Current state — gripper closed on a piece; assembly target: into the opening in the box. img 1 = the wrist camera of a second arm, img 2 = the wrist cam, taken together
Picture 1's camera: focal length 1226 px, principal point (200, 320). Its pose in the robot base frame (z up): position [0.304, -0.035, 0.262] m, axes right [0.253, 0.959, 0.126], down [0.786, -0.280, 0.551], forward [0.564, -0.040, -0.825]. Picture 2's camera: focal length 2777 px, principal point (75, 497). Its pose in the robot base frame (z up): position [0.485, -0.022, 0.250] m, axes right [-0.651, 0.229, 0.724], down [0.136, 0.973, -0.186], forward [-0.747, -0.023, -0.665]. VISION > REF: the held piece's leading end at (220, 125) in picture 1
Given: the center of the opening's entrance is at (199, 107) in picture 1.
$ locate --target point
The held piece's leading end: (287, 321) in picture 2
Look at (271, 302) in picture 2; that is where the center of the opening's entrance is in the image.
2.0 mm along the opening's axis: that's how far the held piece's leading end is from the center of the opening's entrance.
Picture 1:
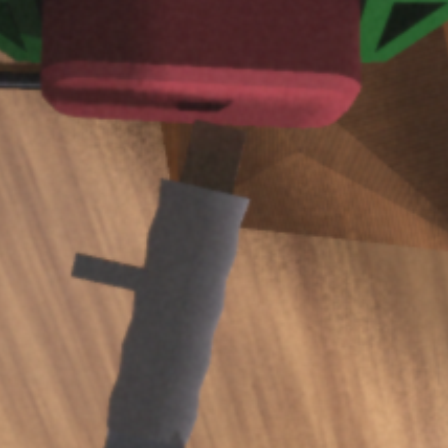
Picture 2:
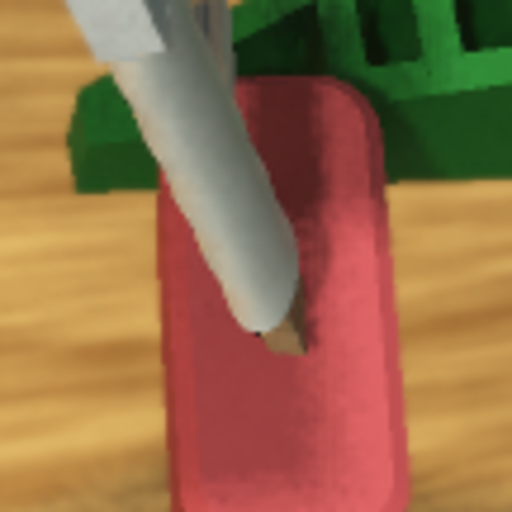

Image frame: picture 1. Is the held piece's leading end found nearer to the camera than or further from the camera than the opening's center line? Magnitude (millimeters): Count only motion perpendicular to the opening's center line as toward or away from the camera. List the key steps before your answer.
Picture 1: tip at (220, 125), opening at (199, 107)
Picture 2: tip at (287, 321), opening at (271, 302)
Let g be the gap along the axis, d the offset away from picture 1's camera, and s the offset to the right in picture 1
s ≈ 2.1 mm
In picture 1 it looks 1.7 mm out along the axis: 0.94 g + 0.34 d = 1.7
In picture 2 it looks 1.1 mm across the axis (right is positive): -0.95 d + 0.31 s = 1.1
Solving: g = 2.0 mm, d = -0.5 mm
Answer: nearer, 0.5 mm
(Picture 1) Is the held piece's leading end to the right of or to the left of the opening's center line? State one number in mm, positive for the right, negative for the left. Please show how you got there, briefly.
Tip at (220, 125), opening at (199, 107)
Gap along the axis ≈ 2.0 mm
Pushed straight in, it lands at (220, 105)
Its miss has a component of 21.5 px to the right
Scale that way ≈ 10.34 px/mm
Offset = 21.5 / 10.34 = 2.1 mm
Answer: 2.1
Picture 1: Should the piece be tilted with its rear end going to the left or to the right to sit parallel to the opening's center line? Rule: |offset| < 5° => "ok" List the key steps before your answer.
Tip at (220, 125)
30 mm back along its center line: (149, 424)
If it were straight, that would be at (217, 437)
The difference has a component of 69.5 px to the left
At about 10.48 px/mm, that's 69.5 / 10.48 = 6.6 mm
Its rear end leans asin(6.6 / 30) = 13° that way, so its tip points to the right
Answer: right
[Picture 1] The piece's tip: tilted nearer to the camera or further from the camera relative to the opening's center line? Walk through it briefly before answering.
If it were straight, the piece would be seen about 71° from end-on
It's seen about 87° from end-on
Its rear end leans 87 - 71 = 16° further from the camera, so its tip points nearer to the camera
Answer: nearer
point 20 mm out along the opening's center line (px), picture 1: (196, 309)
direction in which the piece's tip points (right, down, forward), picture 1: [0.23, -0.97, -0.10]
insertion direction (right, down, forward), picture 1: [0.01, -0.98, 0.17]
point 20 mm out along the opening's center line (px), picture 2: (293, 158)
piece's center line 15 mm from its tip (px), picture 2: (218, 177)
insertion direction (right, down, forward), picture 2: [0.01, 0.31, 0.95]
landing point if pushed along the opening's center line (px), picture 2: (284, 334)
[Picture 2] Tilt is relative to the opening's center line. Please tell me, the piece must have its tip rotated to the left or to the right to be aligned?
To the left.
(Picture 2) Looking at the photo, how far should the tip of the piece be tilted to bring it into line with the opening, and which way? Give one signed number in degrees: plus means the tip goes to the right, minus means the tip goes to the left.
-19°
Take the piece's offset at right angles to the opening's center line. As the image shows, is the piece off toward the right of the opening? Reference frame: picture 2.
Yes
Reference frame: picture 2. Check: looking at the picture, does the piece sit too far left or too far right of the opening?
Too far right
